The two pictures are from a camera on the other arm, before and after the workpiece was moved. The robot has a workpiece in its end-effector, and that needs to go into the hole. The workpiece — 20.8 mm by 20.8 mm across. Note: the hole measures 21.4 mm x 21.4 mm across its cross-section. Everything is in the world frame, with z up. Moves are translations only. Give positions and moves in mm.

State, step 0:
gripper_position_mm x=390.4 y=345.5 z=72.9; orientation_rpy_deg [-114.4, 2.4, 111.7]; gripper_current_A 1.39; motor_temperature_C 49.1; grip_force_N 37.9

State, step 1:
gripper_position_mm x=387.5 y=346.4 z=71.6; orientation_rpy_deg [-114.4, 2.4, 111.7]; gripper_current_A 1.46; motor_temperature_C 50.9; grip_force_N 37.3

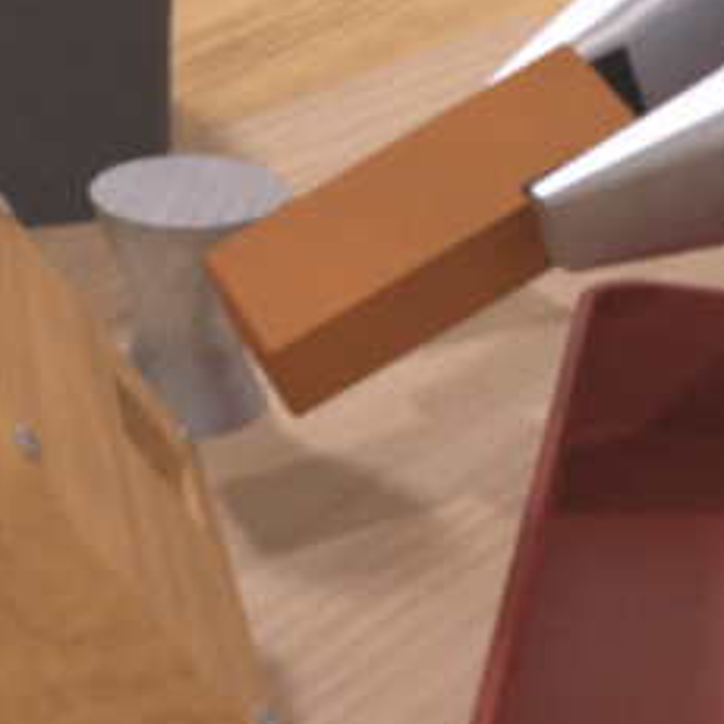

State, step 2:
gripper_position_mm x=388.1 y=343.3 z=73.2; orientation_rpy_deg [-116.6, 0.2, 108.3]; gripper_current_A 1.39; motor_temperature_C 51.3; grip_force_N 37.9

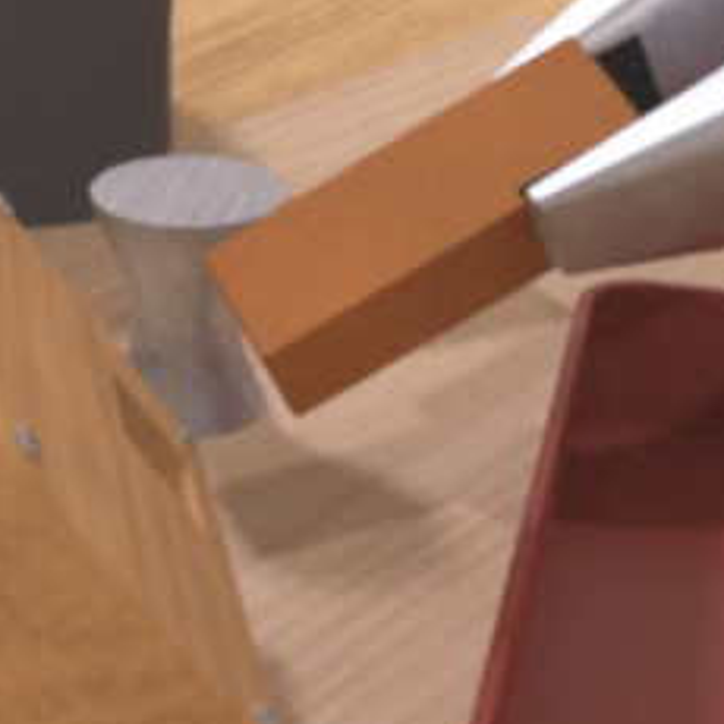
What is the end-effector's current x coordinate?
388.1 mm

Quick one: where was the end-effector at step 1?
x=387.5 y=346.4 z=71.6

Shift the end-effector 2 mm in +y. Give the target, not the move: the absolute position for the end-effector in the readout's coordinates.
x=388.1 y=345.3 z=73.2
